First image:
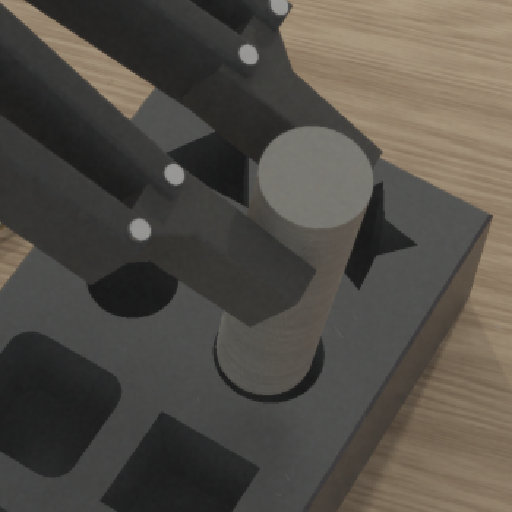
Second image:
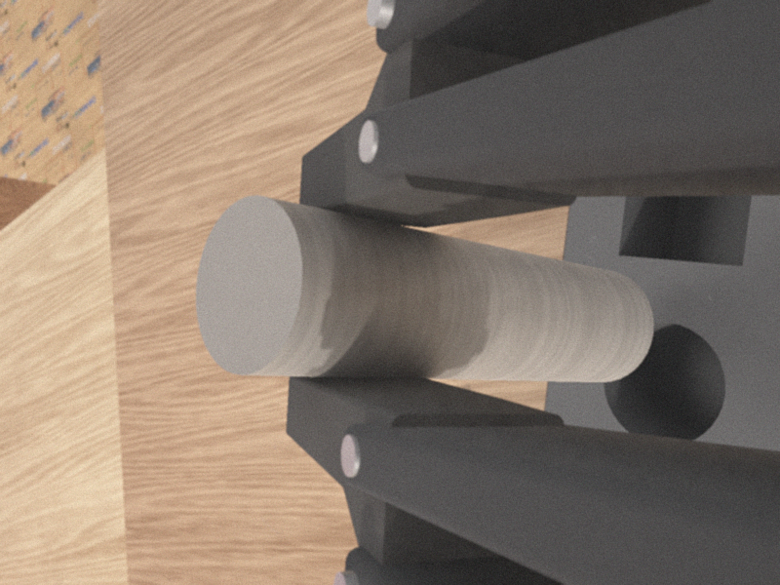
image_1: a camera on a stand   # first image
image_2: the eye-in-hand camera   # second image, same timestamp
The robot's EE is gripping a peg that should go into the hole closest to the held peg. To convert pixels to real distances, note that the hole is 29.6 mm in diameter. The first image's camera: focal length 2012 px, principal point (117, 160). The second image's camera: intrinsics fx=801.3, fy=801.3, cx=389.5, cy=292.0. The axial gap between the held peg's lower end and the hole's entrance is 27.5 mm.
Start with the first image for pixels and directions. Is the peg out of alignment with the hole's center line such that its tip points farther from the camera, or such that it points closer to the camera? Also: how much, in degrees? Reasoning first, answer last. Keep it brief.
Tip at (264, 349)
50 mm back along its center line: (289, 264)
If it were straight, that would be at (276, 248)
The difference has a component of 13.1 px closer to the camera
At about 3.79 px/mm, that's 13.1 / 3.79 = 3.5 mm
Its back end leans asin(3.5 / 50) = 4° that way, so its tip points farther from the camera
Answer: Farther, 4°
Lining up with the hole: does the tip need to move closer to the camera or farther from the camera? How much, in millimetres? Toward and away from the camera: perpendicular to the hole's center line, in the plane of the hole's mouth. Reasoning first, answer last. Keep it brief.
The first image: tip at (264, 349), hole at (268, 352)
The second image: tip at (600, 326), hole at (661, 383)
Let g be the gap along the axis, d the offset away from the first image's camera, and s the offset to the right in the first image
s ≈ -1.2 mm
In the first image it looks 0.6 mm out along the axis: 0.46 g + 0.89 d = 0.6
In the second image it looks -13.7 mm across the axis (down is positive): 0.99 d + 0.12 s = -13.7
Solving: g = 27.8 mm, d = -13.7 mm
Answer: Farther, 13.7 mm
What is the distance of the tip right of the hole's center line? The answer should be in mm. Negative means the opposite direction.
-1.2
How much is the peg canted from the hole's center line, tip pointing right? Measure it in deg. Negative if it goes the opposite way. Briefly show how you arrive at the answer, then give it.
Tip at (264, 349)
50 mm back along its center line: (289, 264)
If it were straight, that would be at (276, 248)
The difference has a component of 14.8 px right
At about 4.41 px/mm, that's 14.8 / 4.41 = 3.4 mm
Its back end leans asin(3.4 / 50) = 4° that way, so its tip points left
Answer: -4
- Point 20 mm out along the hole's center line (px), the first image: (273, 316)
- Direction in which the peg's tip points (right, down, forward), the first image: [-0.05, 0.47, 0.88]
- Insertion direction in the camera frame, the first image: [0.00, 0.54, 0.84]
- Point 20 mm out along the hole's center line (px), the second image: (627, 387)
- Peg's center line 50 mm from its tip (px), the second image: (451, 308)
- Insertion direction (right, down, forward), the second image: [0.64, 0.04, 0.77]
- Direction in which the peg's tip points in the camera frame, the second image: [0.70, 0.09, 0.71]
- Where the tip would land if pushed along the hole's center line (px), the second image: (650, 327)
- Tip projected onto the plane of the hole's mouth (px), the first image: (258, 398)
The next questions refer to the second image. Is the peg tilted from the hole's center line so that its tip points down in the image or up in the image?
Down
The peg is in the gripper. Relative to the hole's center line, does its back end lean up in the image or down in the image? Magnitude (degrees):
Up, 3°
